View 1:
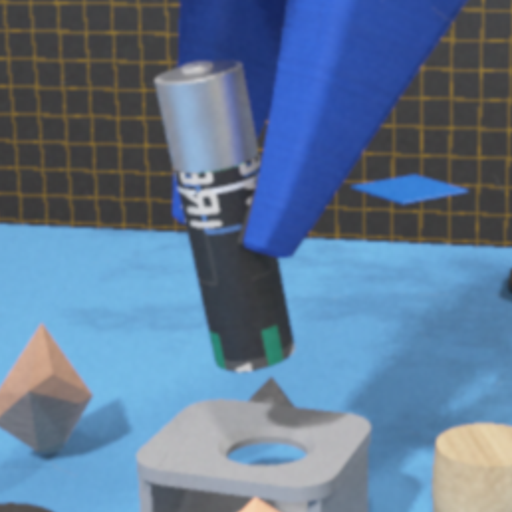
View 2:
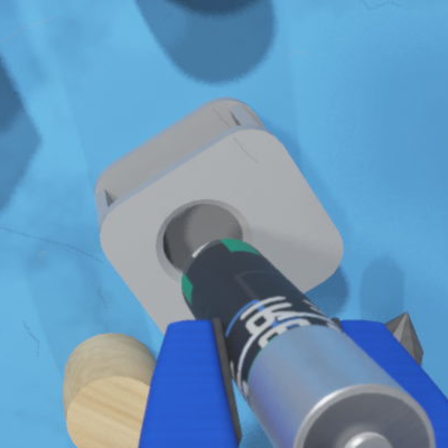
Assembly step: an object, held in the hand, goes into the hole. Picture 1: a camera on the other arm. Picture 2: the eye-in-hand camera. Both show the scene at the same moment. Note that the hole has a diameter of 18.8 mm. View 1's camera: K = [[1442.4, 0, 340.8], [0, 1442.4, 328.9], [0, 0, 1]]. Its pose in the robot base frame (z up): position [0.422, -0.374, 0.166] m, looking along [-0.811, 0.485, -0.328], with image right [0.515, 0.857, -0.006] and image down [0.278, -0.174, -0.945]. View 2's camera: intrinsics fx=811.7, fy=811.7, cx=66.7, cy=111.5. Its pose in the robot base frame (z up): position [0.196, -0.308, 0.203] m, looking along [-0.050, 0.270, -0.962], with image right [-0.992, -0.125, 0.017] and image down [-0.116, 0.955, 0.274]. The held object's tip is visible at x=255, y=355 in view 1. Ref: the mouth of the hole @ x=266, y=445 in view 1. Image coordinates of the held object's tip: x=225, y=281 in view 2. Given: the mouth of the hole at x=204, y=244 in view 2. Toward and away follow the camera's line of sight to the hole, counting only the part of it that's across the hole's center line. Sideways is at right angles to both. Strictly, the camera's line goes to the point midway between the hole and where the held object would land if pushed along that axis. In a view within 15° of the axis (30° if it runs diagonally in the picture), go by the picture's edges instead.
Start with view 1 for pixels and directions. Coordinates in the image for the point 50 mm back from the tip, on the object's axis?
x=212, y=140
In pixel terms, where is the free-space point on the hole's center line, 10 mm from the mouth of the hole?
x=265, y=405
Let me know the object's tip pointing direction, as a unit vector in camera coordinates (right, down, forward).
[0.16, 0.92, 0.37]
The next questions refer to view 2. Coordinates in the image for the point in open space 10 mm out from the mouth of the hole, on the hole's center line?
x=212, y=264
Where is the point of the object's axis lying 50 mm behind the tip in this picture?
x=319, y=398
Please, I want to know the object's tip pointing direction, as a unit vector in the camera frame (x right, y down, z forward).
[-0.07, -0.12, 0.99]
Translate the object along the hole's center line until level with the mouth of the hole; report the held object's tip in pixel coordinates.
x=205, y=235
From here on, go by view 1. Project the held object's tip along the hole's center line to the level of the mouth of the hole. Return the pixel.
x=257, y=448
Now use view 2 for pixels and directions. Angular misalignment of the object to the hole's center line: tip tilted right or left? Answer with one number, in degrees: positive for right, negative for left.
-7
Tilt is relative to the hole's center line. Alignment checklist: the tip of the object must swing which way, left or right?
right
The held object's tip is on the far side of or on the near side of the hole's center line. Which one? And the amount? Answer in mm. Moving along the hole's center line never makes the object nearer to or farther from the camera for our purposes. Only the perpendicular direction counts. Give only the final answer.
near side, 2.1 mm
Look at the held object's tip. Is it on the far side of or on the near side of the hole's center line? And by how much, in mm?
near side, 2.1 mm
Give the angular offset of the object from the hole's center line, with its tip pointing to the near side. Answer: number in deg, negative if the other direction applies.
-7
